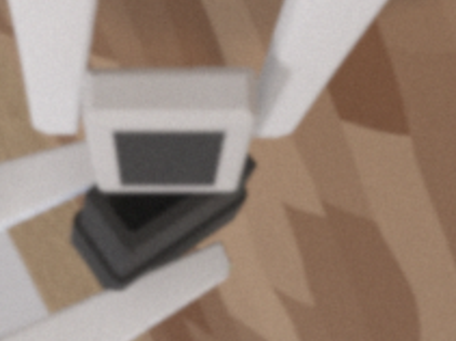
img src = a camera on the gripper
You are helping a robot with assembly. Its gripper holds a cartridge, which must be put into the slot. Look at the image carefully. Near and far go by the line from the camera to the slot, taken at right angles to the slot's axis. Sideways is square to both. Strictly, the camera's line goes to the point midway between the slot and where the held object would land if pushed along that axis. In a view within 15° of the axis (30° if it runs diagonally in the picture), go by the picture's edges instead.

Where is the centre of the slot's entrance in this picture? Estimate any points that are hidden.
(171,178)

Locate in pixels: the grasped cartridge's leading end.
(167,170)

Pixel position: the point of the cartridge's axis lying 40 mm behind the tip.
(168,102)

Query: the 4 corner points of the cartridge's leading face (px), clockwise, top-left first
(106,155), (228,155), (229,185), (105,185)

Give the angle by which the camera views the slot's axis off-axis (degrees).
19.1°

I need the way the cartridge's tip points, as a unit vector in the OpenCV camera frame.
[0.10, 0.31, 0.94]

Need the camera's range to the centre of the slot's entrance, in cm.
20.2 cm

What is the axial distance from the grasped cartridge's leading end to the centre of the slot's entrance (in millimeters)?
8 mm

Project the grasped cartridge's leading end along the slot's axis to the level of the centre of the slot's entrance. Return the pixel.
(161,185)

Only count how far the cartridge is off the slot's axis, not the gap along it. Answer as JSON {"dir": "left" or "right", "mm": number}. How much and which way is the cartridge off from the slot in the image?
{"dir": "left", "mm": 1}

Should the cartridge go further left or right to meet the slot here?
right

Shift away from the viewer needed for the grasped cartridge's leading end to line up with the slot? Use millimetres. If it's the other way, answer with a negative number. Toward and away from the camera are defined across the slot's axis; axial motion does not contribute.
2

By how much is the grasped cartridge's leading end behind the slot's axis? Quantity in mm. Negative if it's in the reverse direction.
-2

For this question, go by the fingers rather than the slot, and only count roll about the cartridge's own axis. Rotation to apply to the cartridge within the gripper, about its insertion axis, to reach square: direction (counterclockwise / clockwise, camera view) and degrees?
counterclockwise, 1.6°

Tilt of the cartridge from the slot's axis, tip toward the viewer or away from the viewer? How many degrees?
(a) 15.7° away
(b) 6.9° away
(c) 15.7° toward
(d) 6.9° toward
b

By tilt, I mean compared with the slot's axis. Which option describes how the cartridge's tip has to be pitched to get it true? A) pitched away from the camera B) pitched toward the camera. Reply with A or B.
B

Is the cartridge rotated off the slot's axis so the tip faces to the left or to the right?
right

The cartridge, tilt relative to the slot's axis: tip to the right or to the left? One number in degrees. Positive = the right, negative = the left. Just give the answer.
4.2

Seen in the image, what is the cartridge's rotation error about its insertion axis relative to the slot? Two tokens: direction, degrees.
clockwise 35.9

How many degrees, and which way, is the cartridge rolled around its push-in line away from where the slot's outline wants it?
35.9° clockwise.
